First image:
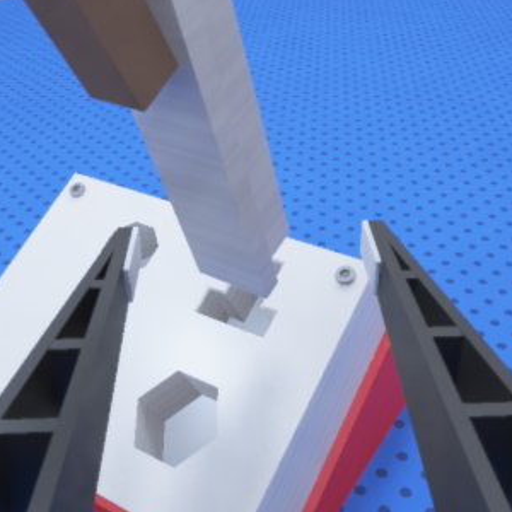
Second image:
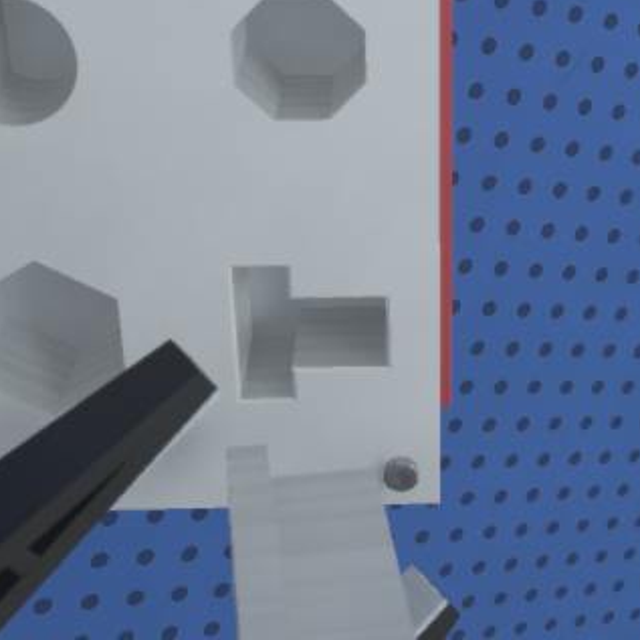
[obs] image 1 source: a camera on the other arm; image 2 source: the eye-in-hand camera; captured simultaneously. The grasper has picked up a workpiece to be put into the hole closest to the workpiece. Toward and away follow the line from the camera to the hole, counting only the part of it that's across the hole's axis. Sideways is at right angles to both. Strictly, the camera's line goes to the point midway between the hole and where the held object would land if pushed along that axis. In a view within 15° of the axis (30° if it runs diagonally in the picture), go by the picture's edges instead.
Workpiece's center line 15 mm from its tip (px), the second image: (315, 586)
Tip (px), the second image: (302, 501)

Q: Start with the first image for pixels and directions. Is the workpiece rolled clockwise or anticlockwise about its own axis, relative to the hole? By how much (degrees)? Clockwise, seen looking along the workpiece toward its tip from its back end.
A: 1° clockwise
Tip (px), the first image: (253, 255)
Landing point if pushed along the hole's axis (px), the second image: (312, 398)

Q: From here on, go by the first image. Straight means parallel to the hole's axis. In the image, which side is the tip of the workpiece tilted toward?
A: Left
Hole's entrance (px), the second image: (311, 335)
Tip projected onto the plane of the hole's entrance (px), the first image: (280, 302)

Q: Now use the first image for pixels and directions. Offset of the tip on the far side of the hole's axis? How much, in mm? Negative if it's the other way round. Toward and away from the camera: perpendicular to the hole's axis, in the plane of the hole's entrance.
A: -8.2

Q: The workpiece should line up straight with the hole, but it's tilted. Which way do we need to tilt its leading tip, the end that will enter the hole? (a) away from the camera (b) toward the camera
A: a

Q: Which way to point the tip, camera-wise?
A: Away from the camera.
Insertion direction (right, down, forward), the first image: [0.28, 0.53, 0.80]
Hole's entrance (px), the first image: (247, 290)

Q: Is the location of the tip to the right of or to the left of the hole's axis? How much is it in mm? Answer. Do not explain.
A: 5.5 mm right

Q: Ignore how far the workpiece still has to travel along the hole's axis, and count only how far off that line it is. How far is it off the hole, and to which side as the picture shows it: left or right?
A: 5.5 mm to the right
